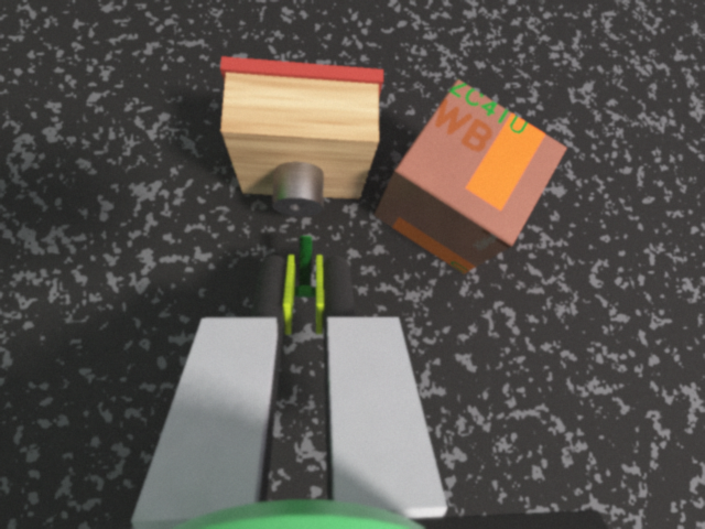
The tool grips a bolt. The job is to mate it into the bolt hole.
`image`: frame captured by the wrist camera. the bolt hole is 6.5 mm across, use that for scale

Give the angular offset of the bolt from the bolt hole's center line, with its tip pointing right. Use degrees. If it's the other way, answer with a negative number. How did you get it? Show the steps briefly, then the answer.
Tip at [305, 237]
20 mm back along its center line: [305, 289]
If it were straight, that would be at [303, 289]
The difference has a component of 1.2 px right
At about 2.74 px/mm, that's 1.2 / 2.74 = 0.4 mm
Its rear end leans asin(0.4 / 20) = 1° that way, so its tip points left
=> -1

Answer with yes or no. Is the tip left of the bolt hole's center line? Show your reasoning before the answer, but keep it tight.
Tip at [305, 237], bolt hole at [297, 207]
Gap along the axis ≈ 13.0 mm
Pushed straight in, it lands at [306, 204]
Its miss has a component of 8.8 px right
Scale that way ≈ 2.6 px/mm
Offset = 8.8 / 2.6 = 3.4 mm
=> No

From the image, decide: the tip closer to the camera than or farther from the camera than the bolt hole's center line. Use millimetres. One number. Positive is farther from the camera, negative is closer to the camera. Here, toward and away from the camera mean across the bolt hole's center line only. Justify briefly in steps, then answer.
Tip at [305, 237], bolt hole at [297, 207]
Gap along the axis ≈ 13.0 mm
Pushed straight in, it lands at [306, 204]
Its miss has a component of 2.8 px closer to the camera
Scale that way ≈ 0.93 px/mm
Offset = 2.8 / 0.93 = 3.0 mm
=> -3.0

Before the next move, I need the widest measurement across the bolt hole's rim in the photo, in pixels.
17 px

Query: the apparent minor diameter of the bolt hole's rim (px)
6 px

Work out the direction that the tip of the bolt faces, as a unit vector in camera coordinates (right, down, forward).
[-0.01, -0.98, 0.22]

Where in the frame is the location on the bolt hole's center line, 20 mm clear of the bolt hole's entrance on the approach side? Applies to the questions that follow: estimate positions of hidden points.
[295, 256]

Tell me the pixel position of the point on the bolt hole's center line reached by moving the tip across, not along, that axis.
[296, 239]

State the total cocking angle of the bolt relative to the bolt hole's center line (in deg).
1°
